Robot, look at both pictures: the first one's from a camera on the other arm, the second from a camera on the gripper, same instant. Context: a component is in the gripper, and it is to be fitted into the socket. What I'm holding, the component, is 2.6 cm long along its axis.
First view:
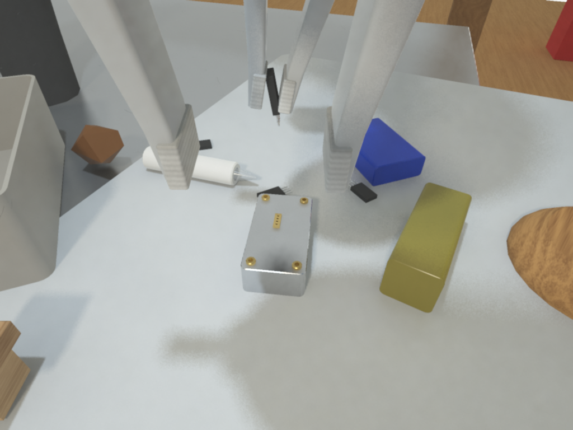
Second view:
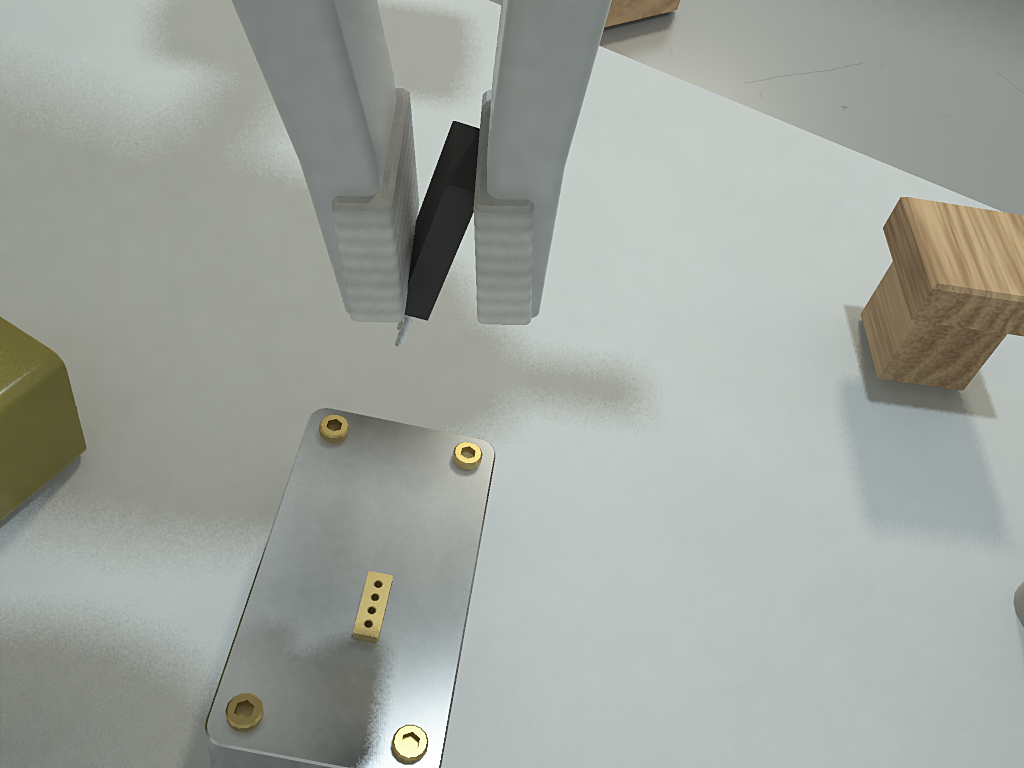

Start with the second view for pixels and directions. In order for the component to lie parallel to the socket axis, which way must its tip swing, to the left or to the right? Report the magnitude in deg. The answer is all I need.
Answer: right, 10°

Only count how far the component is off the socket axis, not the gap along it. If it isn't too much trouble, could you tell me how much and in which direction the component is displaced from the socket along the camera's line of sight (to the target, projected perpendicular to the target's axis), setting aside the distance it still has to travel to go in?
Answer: 1 mm away from the camera

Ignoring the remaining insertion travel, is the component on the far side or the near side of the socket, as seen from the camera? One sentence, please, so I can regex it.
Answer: It is on the far side.

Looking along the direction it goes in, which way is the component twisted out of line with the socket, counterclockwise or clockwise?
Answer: It's twisted 6° counterclockwise out of line.

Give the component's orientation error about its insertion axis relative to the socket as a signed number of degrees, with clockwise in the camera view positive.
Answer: -6°

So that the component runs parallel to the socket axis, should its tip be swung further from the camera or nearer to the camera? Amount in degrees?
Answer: nearer, 1°
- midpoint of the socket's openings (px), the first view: (277, 219)
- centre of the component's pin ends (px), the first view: (279, 122)
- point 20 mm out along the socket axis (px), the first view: (277, 195)
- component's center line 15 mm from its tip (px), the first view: (273, 94)
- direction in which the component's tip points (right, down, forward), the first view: [0.16, 0.74, 0.65]
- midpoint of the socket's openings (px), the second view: (373, 603)
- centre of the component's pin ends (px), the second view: (401, 320)
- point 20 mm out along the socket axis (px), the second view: (381, 542)
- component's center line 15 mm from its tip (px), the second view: (436, 232)
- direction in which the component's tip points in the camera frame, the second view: [-0.34, 0.60, 0.73]
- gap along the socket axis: 69 mm
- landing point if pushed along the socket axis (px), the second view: (369, 595)
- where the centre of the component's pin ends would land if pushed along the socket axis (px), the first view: (278, 221)

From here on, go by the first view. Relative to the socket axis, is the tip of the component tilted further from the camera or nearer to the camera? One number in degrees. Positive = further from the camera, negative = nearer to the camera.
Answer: -1

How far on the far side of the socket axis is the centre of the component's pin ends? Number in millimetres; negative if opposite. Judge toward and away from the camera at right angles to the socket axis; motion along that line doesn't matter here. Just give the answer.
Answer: -1
